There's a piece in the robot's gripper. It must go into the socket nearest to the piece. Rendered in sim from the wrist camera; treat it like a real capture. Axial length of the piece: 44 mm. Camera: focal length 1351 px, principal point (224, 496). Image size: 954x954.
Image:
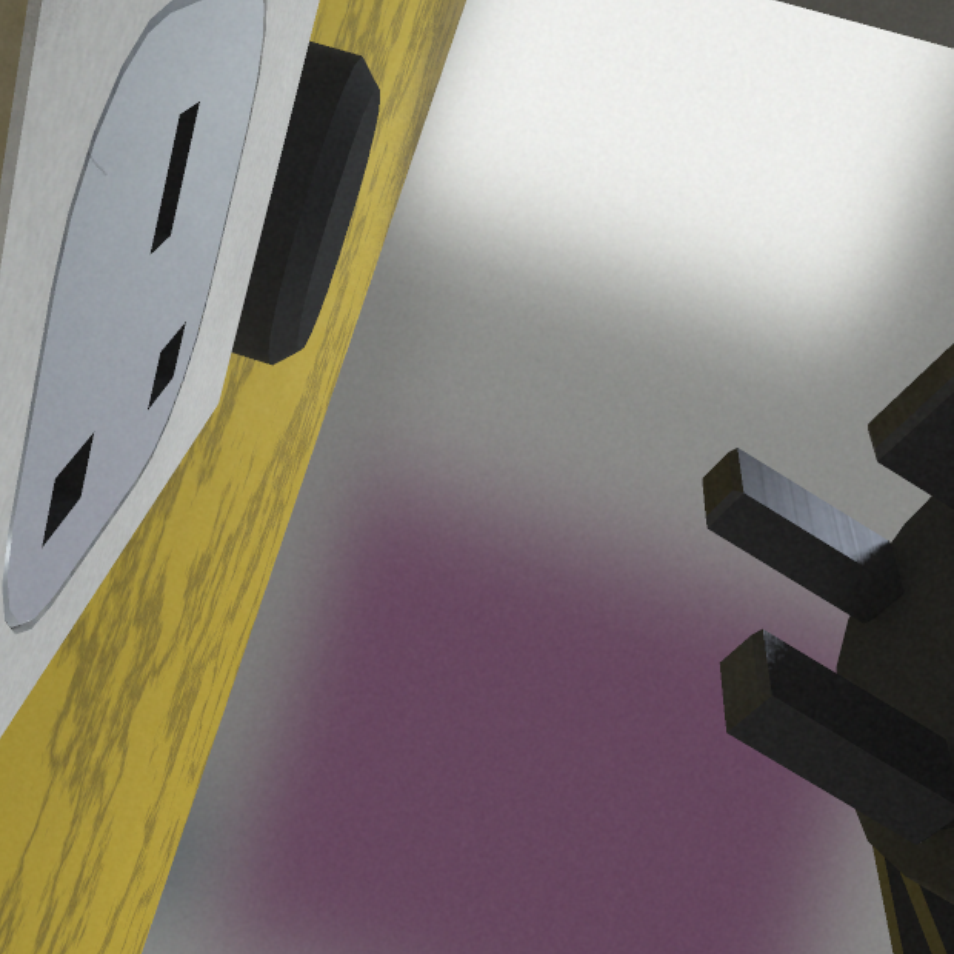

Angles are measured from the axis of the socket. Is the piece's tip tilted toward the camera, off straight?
Yes.

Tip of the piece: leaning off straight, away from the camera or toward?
Toward

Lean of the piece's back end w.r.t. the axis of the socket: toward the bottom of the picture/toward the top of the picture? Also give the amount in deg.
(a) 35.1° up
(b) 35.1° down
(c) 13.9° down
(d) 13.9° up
c

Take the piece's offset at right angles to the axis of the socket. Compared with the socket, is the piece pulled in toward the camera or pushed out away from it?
Pushed out

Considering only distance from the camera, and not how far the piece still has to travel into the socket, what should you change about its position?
Move it closer to the camera

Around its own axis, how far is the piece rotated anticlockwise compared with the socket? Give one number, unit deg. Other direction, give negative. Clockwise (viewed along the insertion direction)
8.0

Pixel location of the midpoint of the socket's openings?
(150, 290)

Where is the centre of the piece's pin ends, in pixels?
(826, 478)

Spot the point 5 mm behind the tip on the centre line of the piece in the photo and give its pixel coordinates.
(888, 517)

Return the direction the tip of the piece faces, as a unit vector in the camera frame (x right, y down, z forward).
[-0.86, -0.50, -0.10]

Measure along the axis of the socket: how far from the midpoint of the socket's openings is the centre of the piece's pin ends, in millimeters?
45.0 mm

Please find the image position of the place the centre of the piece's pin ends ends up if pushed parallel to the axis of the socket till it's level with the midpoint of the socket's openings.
(171, 277)
